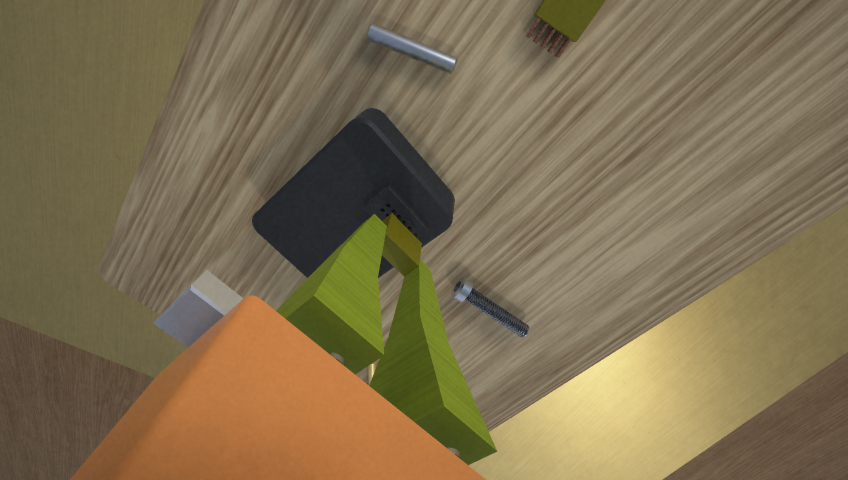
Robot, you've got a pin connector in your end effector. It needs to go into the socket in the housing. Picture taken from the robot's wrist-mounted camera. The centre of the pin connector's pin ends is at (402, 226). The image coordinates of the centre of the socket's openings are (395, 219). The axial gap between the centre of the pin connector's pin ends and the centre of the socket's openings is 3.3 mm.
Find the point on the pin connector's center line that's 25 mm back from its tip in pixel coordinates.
(395, 254)
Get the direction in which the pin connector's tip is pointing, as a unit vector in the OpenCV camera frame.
[0.07, -0.47, 0.88]
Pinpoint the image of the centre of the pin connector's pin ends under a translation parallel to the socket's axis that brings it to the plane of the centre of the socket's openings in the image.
(403, 222)
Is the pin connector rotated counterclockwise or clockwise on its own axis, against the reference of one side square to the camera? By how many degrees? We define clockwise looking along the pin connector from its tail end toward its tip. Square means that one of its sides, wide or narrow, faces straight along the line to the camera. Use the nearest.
clockwise, 35°
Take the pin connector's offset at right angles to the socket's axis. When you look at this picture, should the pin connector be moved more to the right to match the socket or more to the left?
left
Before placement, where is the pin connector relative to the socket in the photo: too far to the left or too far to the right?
It's too far to the right.
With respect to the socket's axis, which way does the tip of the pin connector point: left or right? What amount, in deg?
left, 3°
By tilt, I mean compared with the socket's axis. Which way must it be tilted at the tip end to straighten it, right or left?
right
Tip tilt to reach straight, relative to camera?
2° toward the camera.
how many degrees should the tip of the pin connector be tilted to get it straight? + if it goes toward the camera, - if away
+2°
